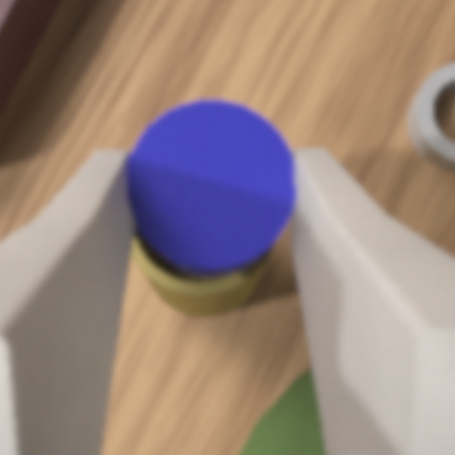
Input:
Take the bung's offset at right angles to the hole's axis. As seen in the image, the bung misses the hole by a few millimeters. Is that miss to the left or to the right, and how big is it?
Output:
To the right, 2 mm
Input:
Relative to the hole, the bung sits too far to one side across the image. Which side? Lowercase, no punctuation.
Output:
right
